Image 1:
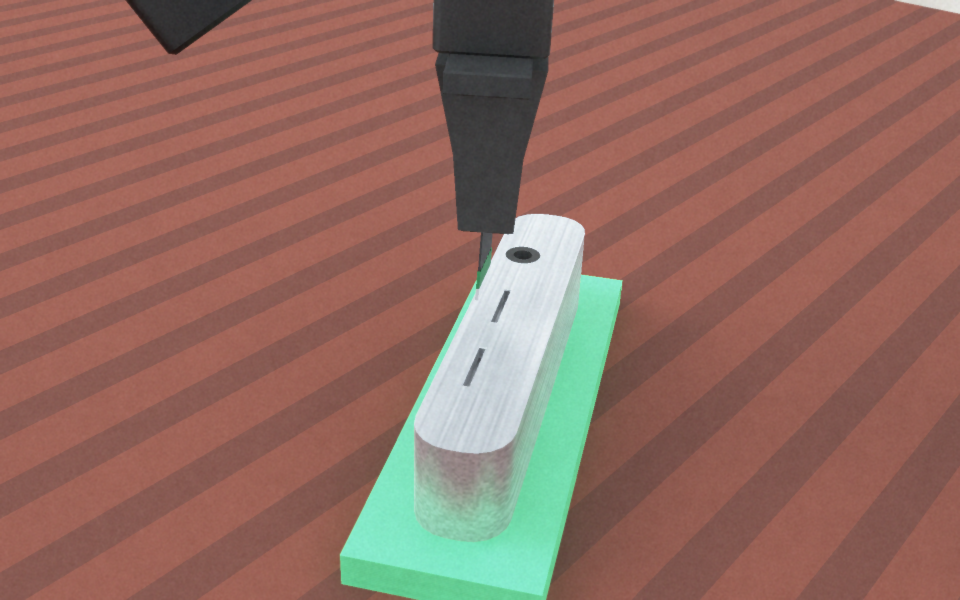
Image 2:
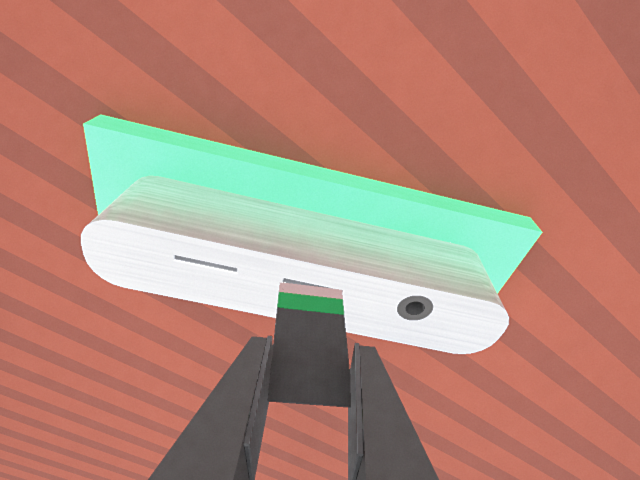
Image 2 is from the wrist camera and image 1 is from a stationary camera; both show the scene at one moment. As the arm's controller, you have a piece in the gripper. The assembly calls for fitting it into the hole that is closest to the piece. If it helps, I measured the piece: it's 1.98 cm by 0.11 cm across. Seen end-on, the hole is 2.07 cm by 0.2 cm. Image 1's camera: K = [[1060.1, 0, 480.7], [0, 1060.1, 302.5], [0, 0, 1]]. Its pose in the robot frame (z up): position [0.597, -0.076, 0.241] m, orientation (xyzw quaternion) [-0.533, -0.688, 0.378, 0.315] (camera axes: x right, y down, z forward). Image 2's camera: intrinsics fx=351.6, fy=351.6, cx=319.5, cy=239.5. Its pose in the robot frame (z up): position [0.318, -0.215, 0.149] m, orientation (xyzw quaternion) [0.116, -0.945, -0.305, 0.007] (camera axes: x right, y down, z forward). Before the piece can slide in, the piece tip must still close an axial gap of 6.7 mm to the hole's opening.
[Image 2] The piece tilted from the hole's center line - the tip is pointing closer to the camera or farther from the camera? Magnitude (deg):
1.9° closer
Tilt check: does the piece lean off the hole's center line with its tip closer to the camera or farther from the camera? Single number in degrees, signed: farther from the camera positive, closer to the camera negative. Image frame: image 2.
-1.9
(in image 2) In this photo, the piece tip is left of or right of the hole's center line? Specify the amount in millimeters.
0.7 mm left
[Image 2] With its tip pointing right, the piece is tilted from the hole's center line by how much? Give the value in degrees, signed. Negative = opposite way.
-4.7
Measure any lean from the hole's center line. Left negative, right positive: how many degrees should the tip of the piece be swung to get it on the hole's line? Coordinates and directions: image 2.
4.7°
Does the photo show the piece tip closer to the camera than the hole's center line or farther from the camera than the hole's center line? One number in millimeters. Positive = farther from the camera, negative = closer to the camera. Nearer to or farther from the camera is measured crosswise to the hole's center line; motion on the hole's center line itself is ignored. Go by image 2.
-6.1
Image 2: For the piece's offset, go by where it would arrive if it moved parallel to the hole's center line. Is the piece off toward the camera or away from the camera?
toward the camera
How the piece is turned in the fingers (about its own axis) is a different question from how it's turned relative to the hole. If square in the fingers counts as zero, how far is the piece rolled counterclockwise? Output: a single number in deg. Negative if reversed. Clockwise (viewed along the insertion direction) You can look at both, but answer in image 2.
-7.6
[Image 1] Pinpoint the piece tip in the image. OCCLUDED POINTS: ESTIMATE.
(482, 287)
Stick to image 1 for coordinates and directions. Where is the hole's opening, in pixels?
(500, 305)
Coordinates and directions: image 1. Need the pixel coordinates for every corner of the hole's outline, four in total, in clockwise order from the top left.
(504, 289), (510, 290), (496, 322), (490, 321)
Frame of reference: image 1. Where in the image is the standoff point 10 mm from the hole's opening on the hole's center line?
(502, 279)
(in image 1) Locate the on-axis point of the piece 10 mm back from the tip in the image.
(484, 259)
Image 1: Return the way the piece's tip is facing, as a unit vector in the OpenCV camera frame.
[-0.07, 0.89, 0.45]
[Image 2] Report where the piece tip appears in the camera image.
(310, 287)
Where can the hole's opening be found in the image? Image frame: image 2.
(313, 286)
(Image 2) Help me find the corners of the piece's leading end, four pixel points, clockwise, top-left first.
(279, 282), (342, 289), (341, 291), (279, 284)
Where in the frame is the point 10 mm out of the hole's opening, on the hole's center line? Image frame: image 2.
(310, 308)
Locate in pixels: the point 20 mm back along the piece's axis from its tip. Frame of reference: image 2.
(310, 340)
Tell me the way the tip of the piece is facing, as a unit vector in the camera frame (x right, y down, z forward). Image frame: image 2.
[-0.02, -0.61, 0.79]
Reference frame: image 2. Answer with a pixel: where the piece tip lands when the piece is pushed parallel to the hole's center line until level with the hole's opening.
(312, 273)
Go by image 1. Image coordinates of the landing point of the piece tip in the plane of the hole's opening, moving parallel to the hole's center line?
(481, 305)
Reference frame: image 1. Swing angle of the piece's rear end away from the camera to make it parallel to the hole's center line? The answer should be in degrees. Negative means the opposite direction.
-4.5
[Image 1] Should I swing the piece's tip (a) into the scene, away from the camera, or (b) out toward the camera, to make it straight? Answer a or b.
a
